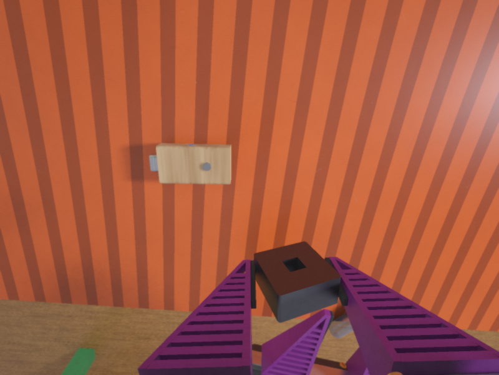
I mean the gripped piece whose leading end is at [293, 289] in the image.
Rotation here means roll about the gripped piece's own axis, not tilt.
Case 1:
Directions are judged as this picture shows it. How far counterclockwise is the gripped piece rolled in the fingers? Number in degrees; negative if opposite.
18.9

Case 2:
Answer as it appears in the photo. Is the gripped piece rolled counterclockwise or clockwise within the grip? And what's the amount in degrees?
Counterclockwise, 18.9°
